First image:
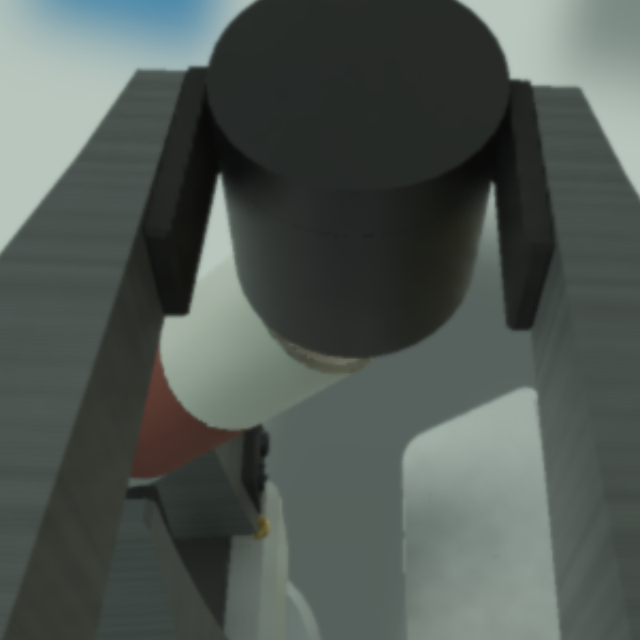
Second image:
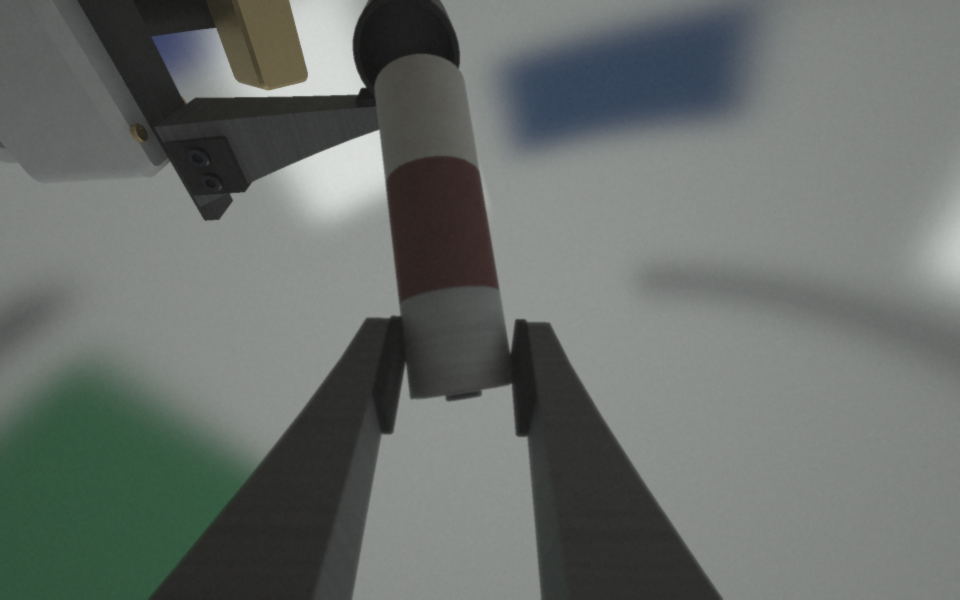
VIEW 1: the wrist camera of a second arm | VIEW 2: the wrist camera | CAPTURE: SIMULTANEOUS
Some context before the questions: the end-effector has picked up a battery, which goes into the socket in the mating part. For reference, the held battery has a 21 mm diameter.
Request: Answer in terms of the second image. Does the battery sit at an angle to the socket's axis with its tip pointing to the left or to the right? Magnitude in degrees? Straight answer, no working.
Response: Left, 3 deg

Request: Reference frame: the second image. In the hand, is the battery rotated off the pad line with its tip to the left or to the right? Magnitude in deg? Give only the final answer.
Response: Left, 10 deg

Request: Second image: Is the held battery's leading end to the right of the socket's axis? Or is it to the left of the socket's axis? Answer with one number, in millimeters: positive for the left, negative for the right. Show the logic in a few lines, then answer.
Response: Tip at (420, 88), socket at (407, 57)
Gap along the axis ≈ 13.6 mm
Pushed straight in, it lands at (419, 73)
Its miss has a component of 10.3 px to the right
Scale that way ≈ 3.95 px/mm
Offset = 10.3 / 3.95 = 2.6 mm
Answer: -2.6

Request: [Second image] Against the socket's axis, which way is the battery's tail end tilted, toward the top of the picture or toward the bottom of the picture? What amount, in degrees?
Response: Down, 35 deg

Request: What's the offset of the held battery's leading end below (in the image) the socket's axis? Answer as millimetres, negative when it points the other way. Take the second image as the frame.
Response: 3.7

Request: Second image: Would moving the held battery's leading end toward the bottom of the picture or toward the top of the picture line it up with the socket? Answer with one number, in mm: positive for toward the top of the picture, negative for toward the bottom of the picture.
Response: 3.7

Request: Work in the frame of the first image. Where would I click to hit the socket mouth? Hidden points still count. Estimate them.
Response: (355, 245)

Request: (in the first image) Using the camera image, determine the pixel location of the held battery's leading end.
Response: (325, 287)

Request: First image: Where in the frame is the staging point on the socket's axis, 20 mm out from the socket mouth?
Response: (354, 331)

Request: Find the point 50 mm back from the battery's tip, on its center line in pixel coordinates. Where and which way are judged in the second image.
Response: (449, 295)

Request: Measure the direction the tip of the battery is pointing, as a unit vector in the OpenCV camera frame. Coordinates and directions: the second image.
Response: [-0.15, -0.97, 0.20]

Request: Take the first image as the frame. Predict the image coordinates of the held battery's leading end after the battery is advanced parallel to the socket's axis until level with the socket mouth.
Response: (323, 224)

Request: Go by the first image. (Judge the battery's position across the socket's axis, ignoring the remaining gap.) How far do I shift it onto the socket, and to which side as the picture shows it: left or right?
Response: 3.6 mm to the right
